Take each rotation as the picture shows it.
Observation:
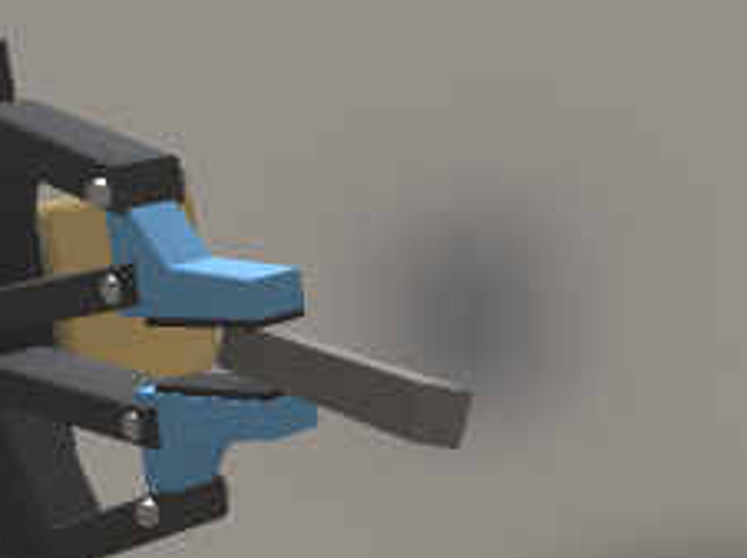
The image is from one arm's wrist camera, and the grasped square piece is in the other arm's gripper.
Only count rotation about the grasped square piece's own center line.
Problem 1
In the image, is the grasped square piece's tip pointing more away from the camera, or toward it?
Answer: Toward

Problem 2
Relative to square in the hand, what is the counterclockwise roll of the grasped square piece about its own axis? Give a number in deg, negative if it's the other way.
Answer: -20.0
